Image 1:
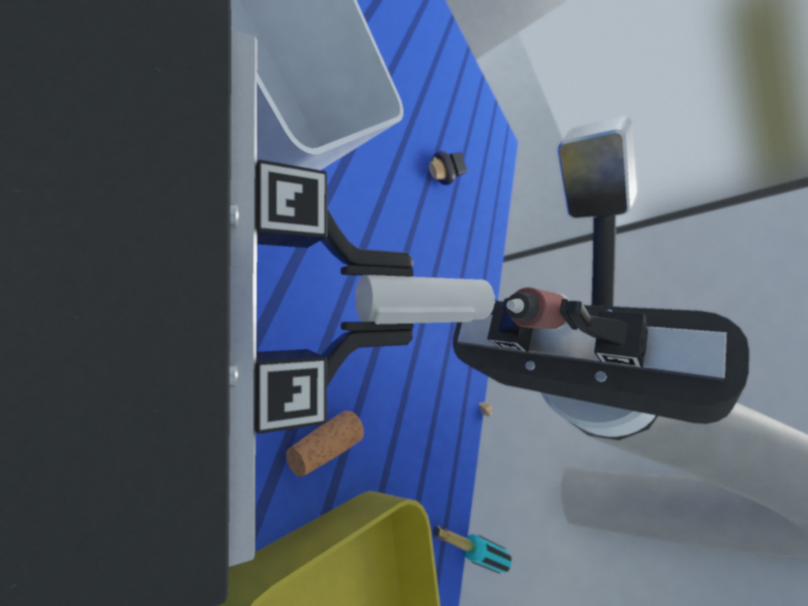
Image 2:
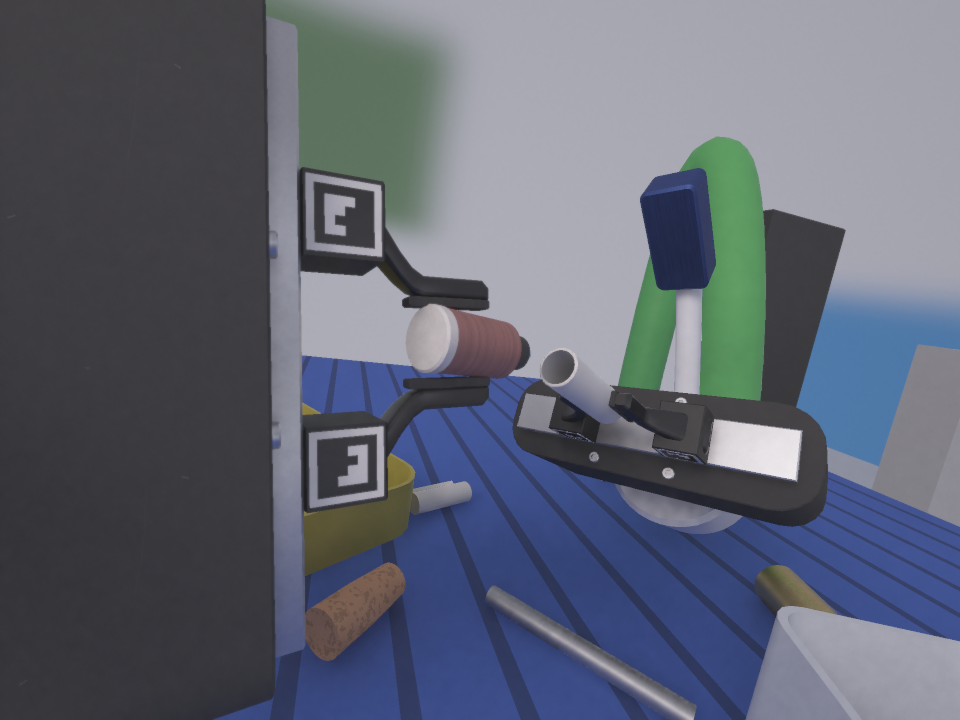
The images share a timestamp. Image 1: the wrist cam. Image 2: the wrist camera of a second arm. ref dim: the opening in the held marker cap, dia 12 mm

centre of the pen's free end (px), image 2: (526, 354)
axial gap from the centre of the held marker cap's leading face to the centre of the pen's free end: 16 mm
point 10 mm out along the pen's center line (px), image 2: (546, 357)
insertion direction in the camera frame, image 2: [-0.69, -0.09, -0.72]
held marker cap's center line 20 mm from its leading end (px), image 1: (433, 299)
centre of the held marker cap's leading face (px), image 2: (557, 366)
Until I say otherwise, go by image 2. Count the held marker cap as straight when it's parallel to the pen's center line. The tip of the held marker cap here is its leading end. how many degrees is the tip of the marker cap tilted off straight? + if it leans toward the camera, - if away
+3°
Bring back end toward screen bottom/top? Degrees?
Toward screen top, 17°
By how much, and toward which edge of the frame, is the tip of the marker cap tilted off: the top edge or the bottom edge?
17° toward the top edge
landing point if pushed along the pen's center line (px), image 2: (527, 362)
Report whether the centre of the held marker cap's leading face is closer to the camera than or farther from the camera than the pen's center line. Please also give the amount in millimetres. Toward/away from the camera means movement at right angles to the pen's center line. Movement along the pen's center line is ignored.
1 mm closer
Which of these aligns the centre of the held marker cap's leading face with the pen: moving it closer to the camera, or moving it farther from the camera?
farther
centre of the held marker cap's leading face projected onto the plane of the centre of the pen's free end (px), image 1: (505, 303)
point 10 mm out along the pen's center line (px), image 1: (496, 302)
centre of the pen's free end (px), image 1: (510, 304)
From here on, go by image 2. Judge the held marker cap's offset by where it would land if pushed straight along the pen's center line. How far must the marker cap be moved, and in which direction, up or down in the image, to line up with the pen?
2 mm up
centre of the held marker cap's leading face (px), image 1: (481, 299)
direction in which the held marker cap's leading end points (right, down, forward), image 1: [0.88, 0.00, 0.47]
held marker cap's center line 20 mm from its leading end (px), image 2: (582, 387)
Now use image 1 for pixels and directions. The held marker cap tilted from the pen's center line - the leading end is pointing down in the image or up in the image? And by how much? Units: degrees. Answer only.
6 degrees up
